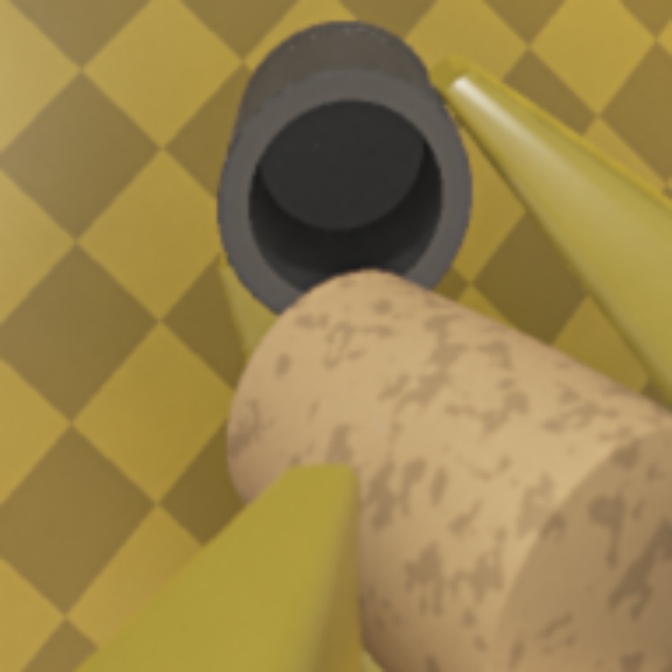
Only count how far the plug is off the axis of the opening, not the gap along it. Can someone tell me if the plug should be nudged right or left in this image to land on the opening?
It should be nudged right.
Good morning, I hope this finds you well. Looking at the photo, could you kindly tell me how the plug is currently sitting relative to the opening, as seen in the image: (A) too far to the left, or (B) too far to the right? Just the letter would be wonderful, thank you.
A
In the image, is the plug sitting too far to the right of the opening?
No
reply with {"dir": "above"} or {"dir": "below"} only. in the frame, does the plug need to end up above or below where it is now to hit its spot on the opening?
{"dir": "above"}
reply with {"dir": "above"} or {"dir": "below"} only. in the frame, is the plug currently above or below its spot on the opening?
{"dir": "below"}
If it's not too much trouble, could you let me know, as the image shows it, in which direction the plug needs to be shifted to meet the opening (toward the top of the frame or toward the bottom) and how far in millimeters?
Toward the top of the frame, 0.7 mm
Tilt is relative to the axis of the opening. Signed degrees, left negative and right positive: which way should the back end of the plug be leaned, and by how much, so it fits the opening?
-32°
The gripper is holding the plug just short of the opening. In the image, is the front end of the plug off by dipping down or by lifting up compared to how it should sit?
up
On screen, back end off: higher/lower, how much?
Lower, 9°
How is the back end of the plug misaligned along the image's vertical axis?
Tilted down
